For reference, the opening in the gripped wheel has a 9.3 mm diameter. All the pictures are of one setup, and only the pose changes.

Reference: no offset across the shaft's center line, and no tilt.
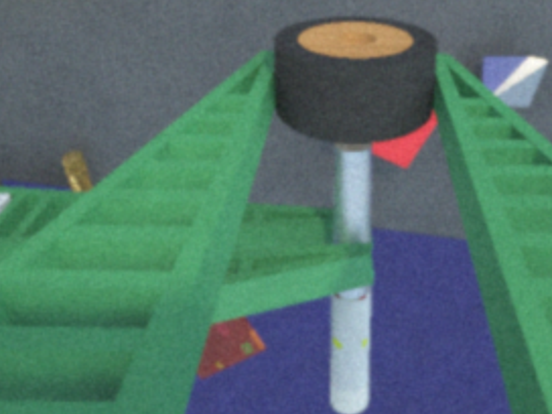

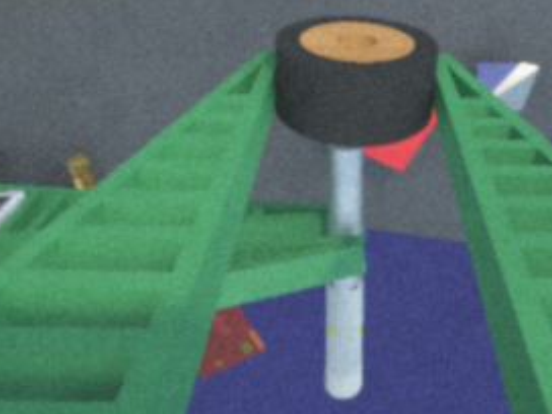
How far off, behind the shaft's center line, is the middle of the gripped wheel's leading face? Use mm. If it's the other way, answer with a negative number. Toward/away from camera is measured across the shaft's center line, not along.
-10.9

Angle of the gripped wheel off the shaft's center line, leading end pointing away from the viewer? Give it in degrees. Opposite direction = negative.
2
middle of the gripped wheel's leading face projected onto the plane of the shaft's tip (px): x=352, y=163
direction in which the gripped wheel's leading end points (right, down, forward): [-0.05, 0.93, 0.37]
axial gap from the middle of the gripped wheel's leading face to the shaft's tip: 13.8 mm

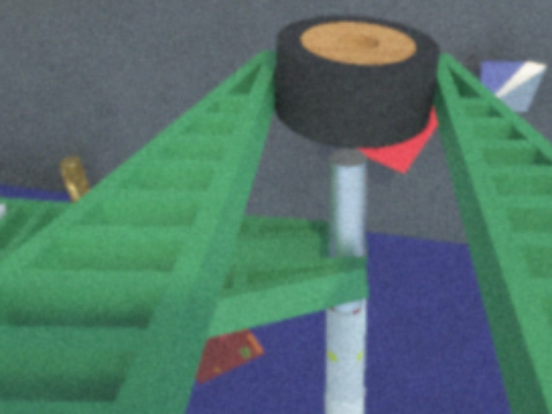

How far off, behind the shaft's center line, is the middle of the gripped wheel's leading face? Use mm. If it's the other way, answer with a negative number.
1.5

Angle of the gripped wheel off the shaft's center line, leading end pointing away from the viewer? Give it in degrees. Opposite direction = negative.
3
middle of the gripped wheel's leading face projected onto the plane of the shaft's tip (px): x=351, y=154
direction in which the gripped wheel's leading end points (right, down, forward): [-0.08, 0.92, 0.38]
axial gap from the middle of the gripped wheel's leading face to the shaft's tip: 11.3 mm

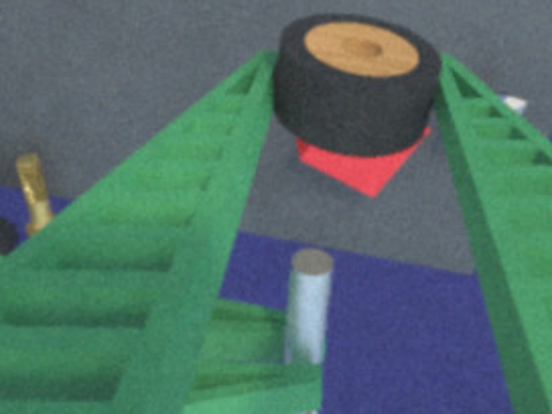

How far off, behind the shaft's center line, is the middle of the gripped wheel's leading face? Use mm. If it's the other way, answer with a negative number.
20.8

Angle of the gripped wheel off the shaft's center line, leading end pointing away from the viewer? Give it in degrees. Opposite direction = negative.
5
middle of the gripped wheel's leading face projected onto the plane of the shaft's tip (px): x=337, y=208
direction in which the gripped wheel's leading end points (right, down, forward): [-0.17, 0.88, 0.45]
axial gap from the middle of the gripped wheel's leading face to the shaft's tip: 26.4 mm

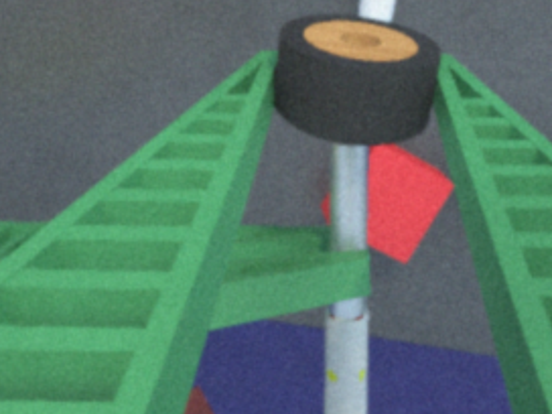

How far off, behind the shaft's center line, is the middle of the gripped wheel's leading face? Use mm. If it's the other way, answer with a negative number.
0.0

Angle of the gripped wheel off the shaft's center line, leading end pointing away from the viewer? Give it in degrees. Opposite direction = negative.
13
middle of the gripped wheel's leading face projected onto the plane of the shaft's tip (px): x=350, y=141
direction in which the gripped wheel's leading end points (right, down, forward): [-0.13, 0.93, 0.35]
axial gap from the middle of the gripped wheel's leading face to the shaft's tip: 7.6 mm

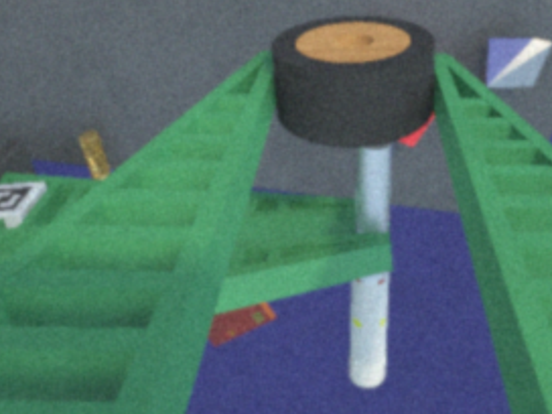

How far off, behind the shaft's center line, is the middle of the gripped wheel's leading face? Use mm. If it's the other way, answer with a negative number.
-8.3

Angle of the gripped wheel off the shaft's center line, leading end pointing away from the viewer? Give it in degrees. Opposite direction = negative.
-1
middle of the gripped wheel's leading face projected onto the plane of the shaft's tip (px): x=354, y=157
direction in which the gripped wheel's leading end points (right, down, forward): [0.03, 0.93, 0.37]
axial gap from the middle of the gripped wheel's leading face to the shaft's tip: 12.5 mm
